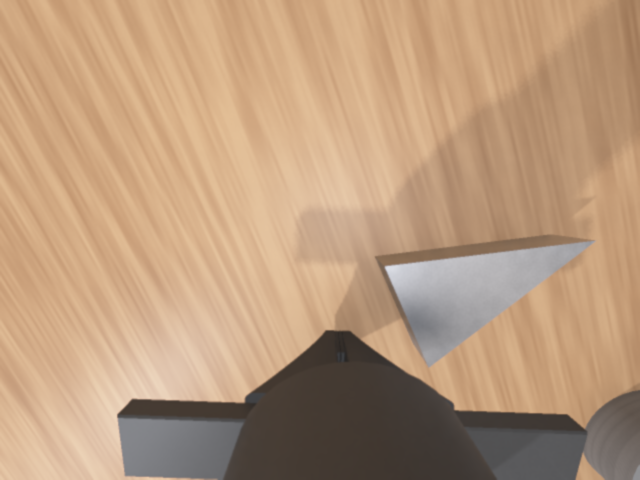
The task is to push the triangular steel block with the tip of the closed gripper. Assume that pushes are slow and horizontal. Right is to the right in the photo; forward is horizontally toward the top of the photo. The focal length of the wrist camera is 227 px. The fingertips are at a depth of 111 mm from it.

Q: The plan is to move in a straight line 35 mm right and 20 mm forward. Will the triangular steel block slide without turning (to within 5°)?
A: Yes.
